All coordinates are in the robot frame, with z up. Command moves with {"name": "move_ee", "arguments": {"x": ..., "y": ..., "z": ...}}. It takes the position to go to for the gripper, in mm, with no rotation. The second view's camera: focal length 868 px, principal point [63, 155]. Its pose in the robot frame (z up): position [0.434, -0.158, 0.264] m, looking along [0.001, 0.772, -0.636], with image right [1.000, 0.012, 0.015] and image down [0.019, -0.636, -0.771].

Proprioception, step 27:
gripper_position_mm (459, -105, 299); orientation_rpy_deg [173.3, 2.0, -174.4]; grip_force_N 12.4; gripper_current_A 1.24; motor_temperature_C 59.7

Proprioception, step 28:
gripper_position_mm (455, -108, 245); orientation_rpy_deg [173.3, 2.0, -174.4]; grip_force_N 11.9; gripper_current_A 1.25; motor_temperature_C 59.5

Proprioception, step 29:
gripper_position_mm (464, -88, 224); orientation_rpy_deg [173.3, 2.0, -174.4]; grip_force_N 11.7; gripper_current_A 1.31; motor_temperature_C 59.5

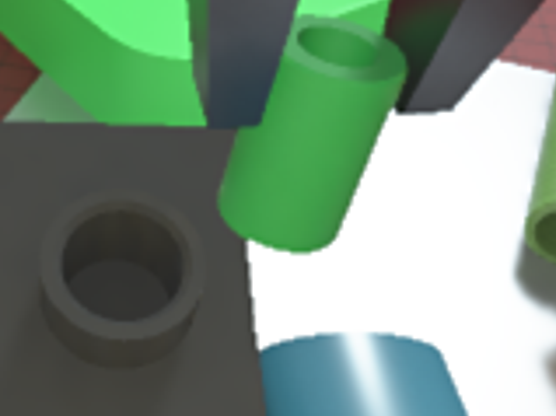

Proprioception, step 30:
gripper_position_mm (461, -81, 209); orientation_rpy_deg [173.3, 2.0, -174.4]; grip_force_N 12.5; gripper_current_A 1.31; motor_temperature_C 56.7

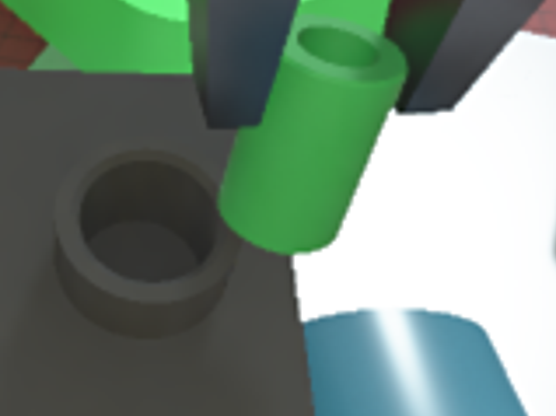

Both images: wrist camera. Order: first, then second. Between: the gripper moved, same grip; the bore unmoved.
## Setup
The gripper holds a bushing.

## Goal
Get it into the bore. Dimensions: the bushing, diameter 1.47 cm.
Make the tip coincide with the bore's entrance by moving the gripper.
{"name": "move_ee", "arguments": {"x": 446, "y": -79, "z": 207}}
